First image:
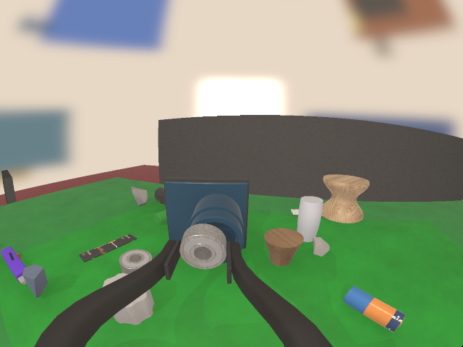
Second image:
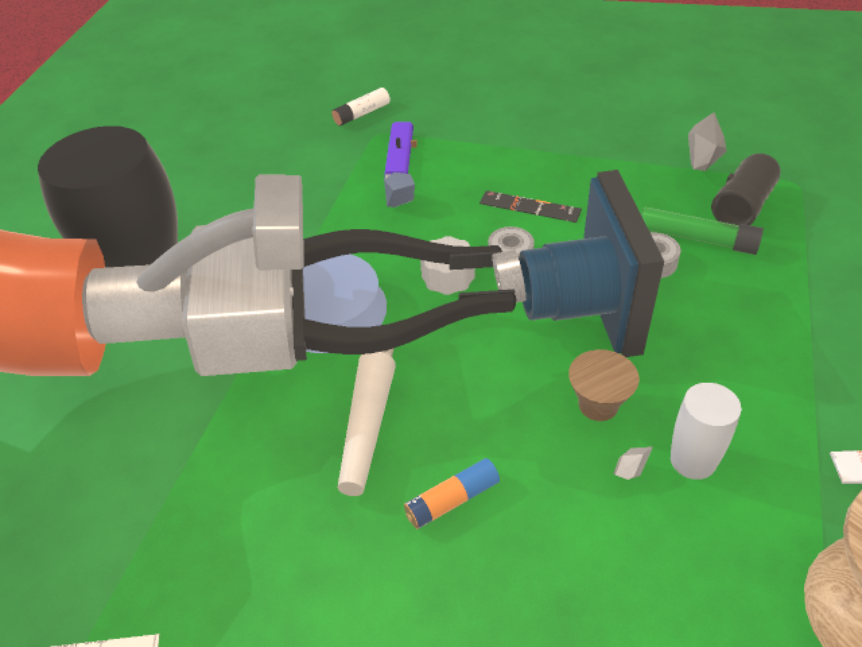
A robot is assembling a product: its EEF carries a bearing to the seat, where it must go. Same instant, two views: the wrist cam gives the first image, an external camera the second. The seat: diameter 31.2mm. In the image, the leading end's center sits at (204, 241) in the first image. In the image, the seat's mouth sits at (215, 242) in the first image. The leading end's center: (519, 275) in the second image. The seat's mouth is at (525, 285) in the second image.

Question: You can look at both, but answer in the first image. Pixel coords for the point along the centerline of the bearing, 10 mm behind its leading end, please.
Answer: (203, 250)

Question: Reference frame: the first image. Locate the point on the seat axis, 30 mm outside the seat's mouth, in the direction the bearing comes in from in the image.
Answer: (212, 268)

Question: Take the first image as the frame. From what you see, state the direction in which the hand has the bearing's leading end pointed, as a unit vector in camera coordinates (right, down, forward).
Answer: [-0.02, -0.25, 0.97]

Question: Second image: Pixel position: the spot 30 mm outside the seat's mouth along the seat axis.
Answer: (474, 292)

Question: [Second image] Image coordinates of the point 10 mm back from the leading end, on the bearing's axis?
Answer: (503, 278)

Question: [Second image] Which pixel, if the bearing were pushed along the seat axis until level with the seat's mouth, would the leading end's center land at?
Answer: (523, 274)

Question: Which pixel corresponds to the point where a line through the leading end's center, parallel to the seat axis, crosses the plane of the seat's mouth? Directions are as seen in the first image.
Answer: (204, 240)

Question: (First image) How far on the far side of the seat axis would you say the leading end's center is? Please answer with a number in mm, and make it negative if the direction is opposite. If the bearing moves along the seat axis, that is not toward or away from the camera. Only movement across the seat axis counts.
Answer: -0.7

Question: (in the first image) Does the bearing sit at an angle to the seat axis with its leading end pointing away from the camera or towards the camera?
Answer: Towards

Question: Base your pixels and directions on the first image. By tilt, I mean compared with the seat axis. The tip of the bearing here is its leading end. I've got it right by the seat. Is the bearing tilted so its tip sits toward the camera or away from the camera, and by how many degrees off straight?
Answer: Tip toward the camera, 6°

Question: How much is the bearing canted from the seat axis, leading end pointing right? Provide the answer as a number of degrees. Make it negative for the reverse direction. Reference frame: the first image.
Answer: -1
